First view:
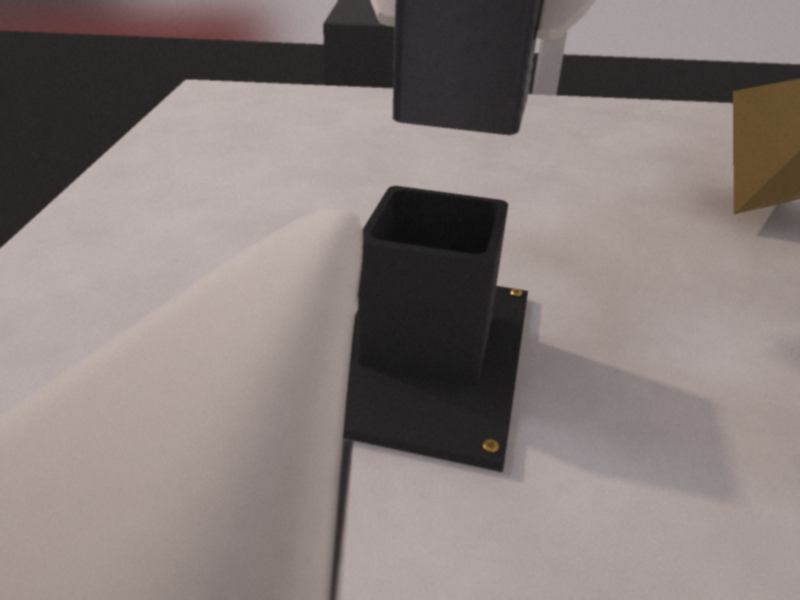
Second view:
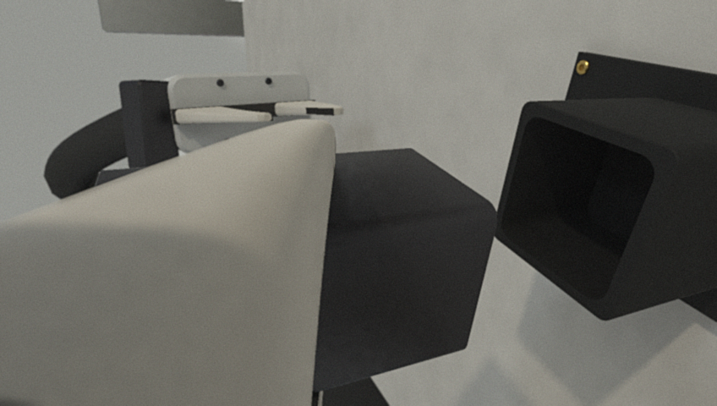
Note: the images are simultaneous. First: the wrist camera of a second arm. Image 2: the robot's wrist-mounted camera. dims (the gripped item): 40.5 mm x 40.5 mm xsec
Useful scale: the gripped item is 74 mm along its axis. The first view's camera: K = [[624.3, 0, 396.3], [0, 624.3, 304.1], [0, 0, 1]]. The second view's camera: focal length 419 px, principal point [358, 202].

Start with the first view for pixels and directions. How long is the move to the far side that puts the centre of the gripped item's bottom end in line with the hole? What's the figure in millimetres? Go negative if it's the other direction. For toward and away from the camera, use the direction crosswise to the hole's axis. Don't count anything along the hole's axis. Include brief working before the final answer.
The first view: tip at [462, 109], hole at [436, 219]
The second view: tip at [434, 242], hole at [562, 204]
Let g be the gap along the axis, d the offset away from the first view's camera, and s the offset to the right in the first view
s ≈ 5.9 mm
In the first view it looks 37.3 mm out along the axis: 0.89 g + 0.46 d - 0.01 s = 37.3
In the second view it looks 31.3 mm out along the axis: 0.68 g - 0.67 d + 0.31 s = 31.3
Solving: g = 42.4 mm, d = -0.9 mm
Final answer: 0.9
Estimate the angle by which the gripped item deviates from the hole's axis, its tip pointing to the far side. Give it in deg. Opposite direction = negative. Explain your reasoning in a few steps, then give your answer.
If it were straight, the gripped item would be seen about 72° from end-on
It's seen about 72° from end-on
Its back end leans 72 - 72 = 0°
Final answer: 0
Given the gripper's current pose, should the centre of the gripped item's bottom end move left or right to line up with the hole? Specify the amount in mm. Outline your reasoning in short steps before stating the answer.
Tip at [462, 109], hole at [436, 219]
Gap along the axis ≈ 42.5 mm
Pushed straight in, it lands at [452, 221]
Its miss has a component of 15.6 px right
Scale that way ≈ 2.66 px/mm
Offset = 15.6 / 2.66 = 5.9 mm
Final answer: 5.9 mm left
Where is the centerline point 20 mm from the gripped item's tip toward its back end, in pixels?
[468, 46]
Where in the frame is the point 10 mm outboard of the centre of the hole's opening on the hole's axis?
[438, 195]
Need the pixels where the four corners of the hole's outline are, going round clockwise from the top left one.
[395, 188], [499, 202], [485, 256], [366, 237]
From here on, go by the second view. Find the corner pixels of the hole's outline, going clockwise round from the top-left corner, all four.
[528, 113], [661, 161], [600, 307], [498, 231]
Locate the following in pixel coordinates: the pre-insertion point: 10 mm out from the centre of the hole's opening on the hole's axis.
[535, 208]
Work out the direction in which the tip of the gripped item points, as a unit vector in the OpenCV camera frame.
[0.92, -0.11, 0.37]
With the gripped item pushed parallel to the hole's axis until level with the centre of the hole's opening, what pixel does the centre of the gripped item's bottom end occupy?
[556, 221]
